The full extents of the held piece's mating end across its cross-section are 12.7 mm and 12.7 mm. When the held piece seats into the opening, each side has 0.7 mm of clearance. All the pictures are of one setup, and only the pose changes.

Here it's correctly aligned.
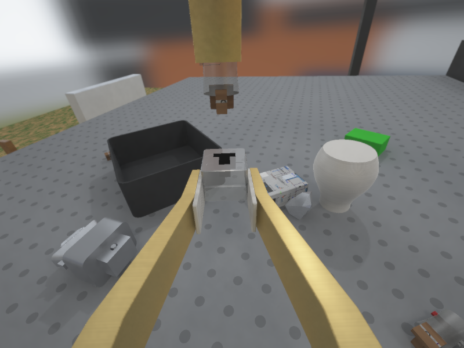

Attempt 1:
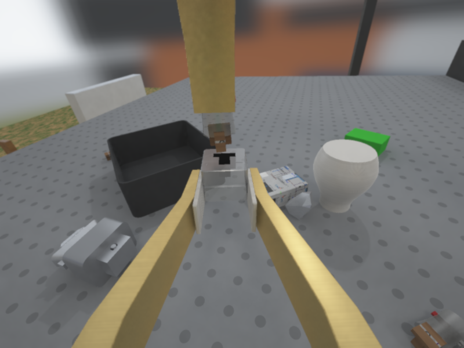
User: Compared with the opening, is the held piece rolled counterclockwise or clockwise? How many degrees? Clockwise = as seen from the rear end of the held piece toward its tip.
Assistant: 1° counterclockwise
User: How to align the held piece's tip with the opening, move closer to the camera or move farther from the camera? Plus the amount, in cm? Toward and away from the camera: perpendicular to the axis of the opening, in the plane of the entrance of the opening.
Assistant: 0.2 cm farther
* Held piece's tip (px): (221, 147)
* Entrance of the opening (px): (224, 158)
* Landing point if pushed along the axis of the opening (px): (222, 160)
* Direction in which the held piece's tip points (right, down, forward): [0.08, 0.82, 0.57]

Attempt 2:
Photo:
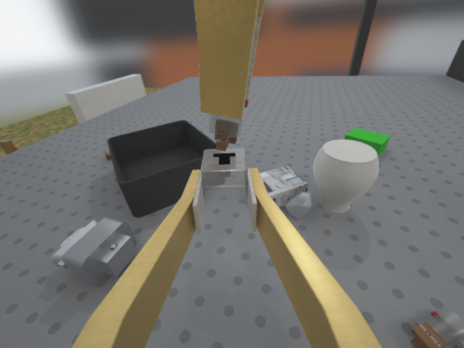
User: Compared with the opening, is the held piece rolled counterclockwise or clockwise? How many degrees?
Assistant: 15° clockwise
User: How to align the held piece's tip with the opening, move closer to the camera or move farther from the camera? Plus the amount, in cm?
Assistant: 0.2 cm farther
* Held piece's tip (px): (223, 144)
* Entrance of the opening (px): (224, 158)
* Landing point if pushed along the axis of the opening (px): (224, 160)
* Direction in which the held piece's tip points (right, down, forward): [-0.09, 0.72, 0.68]

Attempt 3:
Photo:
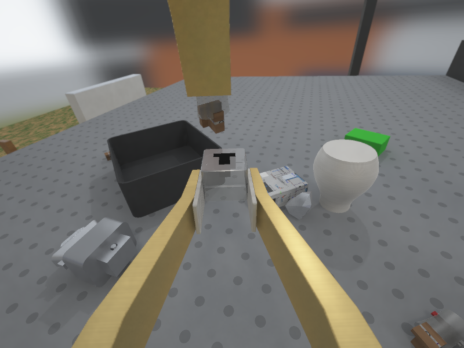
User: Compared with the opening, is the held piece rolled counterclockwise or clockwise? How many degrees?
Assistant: 28° counterclockwise
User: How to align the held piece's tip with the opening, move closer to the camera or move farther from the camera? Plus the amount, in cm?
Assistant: 0.1 cm closer
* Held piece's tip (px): (215, 127)
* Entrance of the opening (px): (224, 158)
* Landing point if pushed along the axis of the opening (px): (217, 158)
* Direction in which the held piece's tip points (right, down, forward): [0.02, 0.70, 0.71]

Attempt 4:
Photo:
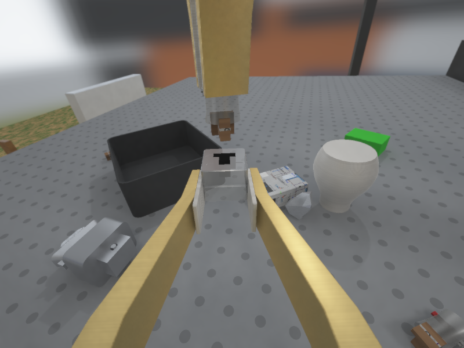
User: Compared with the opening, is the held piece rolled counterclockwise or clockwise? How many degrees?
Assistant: 8° counterclockwise
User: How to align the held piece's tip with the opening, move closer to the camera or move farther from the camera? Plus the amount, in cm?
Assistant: 0.6 cm farther
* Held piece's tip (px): (223, 136)
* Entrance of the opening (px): (224, 158)
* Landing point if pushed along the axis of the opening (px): (225, 163)
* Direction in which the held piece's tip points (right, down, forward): [0.02, 0.84, 0.55]

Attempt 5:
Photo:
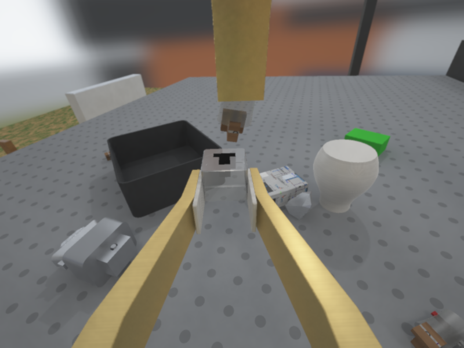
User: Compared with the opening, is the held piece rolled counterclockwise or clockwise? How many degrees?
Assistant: 0°
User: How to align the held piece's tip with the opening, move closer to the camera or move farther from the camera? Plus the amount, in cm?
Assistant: 0.4 cm farther
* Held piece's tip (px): (231, 135)
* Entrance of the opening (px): (224, 158)
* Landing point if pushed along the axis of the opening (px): (232, 161)
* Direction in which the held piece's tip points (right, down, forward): [-0.16, 0.69, 0.70]

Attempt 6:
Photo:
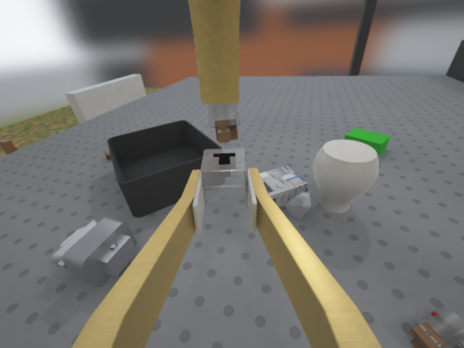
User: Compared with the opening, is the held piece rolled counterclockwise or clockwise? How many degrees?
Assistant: 12° clockwise
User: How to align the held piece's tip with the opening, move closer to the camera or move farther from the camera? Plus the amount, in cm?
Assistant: 0.2 cm closer
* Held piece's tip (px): (226, 141)
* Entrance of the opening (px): (224, 158)
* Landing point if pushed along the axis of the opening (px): (226, 157)
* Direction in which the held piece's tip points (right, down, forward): [0.11, 0.96, 0.28]

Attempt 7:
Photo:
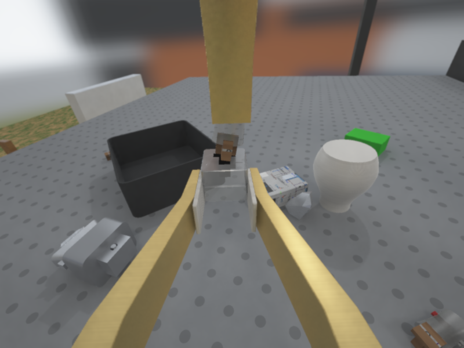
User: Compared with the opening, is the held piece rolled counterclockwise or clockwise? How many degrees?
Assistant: 0°
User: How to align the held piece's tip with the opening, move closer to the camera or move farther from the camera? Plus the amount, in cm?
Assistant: 0.2 cm farther
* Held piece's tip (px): (225, 156)
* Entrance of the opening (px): (224, 158)
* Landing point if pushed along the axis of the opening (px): (225, 160)
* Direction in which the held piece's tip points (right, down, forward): [-0.15, 0.87, 0.47]
